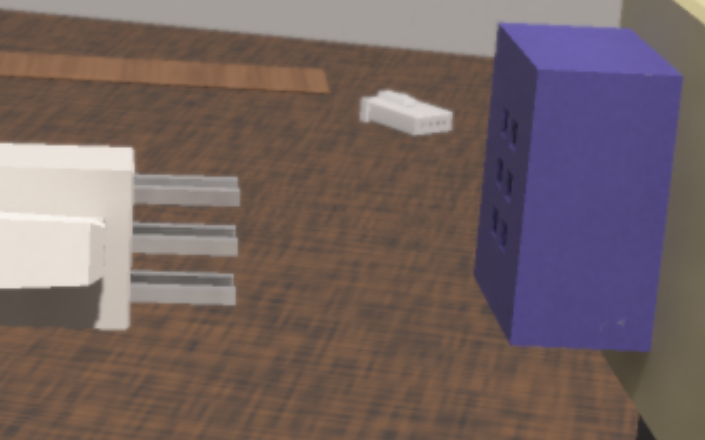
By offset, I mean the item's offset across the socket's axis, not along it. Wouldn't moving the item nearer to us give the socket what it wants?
Yes

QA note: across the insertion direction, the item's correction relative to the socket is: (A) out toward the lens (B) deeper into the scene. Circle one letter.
A

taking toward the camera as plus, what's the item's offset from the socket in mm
-9.3 mm

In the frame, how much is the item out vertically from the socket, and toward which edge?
7.3 mm, toward the bottom edge

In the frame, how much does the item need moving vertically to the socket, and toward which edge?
7.3 mm, toward the top edge
